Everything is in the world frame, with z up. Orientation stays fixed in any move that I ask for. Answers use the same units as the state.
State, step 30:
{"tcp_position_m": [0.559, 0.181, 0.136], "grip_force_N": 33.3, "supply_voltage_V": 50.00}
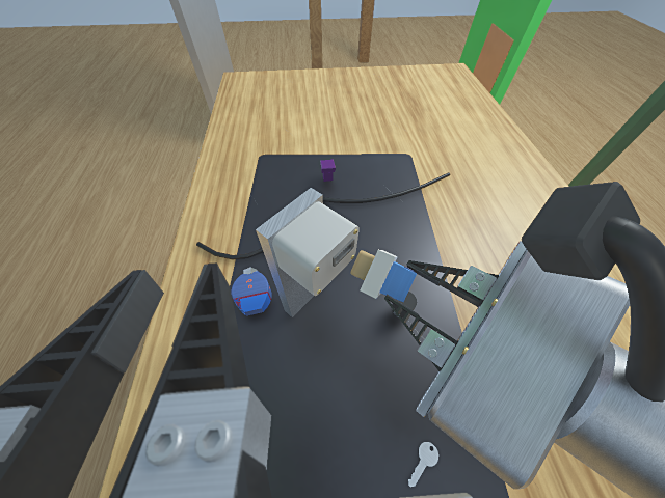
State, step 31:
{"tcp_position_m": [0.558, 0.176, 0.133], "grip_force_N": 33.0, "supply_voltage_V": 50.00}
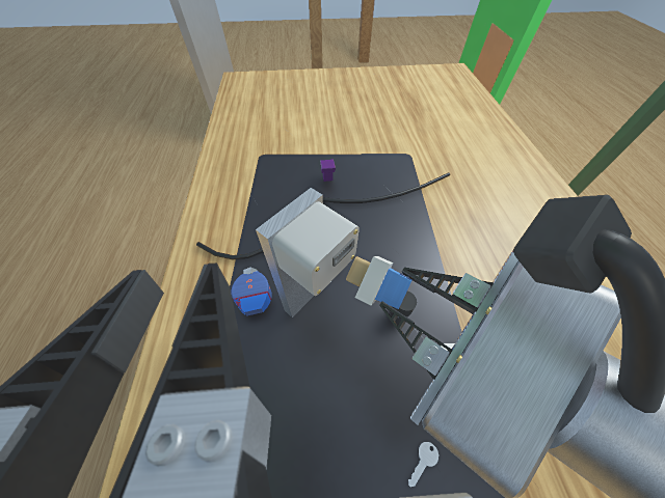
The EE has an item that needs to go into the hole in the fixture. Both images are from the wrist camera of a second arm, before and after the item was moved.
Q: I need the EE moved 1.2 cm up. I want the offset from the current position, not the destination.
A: [0.000, 0.000, 0.012]
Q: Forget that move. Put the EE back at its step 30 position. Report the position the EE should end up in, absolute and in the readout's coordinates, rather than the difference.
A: [0.559, 0.181, 0.136]
